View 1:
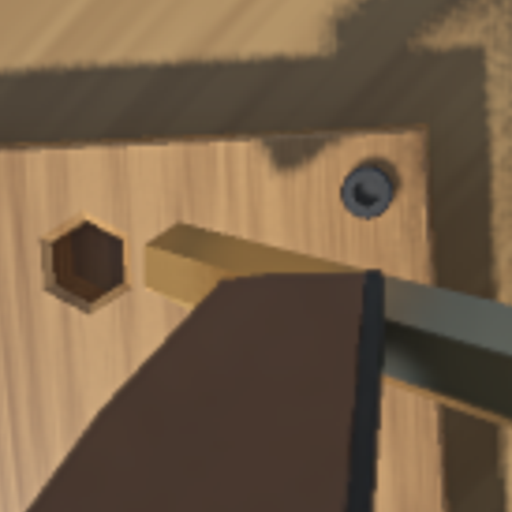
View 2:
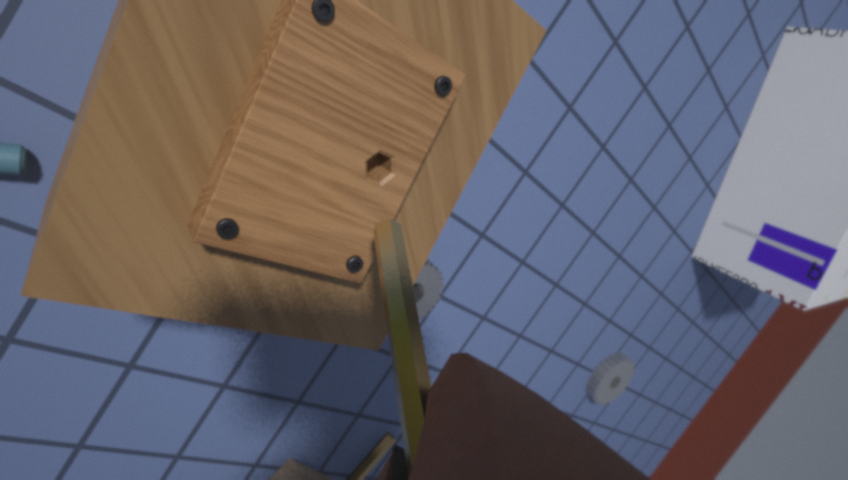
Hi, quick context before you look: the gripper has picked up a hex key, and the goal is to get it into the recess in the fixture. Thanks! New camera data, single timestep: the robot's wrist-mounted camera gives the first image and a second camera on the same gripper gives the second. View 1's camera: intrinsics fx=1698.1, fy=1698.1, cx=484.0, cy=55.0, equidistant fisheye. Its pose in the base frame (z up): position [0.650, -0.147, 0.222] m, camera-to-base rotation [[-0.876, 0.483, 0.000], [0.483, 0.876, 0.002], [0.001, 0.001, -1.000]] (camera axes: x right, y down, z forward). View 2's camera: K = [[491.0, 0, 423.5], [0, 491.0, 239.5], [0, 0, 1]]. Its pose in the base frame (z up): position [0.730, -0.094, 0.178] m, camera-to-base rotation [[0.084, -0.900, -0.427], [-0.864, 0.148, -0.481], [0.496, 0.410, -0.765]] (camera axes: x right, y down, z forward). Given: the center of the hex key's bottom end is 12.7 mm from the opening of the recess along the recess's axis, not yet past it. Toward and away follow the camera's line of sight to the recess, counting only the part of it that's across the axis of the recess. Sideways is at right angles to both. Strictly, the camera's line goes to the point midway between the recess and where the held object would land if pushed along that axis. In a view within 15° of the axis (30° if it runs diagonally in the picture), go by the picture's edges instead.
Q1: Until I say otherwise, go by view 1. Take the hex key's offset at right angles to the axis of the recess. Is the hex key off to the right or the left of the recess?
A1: It's off to the right.

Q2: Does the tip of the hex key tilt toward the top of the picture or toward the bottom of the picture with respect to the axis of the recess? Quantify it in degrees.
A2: 0°

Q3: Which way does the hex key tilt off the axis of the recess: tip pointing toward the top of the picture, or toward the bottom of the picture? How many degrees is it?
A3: 0°

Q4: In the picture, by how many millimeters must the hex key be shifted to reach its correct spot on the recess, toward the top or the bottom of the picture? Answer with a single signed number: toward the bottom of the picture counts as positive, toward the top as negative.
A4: +1.7 mm

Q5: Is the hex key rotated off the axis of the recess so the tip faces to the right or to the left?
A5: Left

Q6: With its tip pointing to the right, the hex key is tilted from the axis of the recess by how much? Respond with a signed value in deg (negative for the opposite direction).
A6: -31
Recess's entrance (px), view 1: (86, 262)
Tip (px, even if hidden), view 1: (177, 263)
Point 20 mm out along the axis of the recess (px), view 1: (29, 292)
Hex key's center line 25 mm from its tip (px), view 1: (301, 303)
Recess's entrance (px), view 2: (380, 168)
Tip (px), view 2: (386, 226)
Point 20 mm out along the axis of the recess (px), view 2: (418, 195)
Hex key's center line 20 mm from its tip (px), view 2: (398, 298)
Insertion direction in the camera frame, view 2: [-0.50, -0.41, 0.77]
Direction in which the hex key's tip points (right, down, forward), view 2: [-0.17, -0.79, 0.58]
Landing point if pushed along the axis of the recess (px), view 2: (365, 208)
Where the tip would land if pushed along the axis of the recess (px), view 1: (201, 246)

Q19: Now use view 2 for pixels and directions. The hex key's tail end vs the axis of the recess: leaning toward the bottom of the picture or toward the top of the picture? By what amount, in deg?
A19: 30° down

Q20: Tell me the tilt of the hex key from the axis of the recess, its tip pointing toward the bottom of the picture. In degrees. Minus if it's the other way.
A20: -30
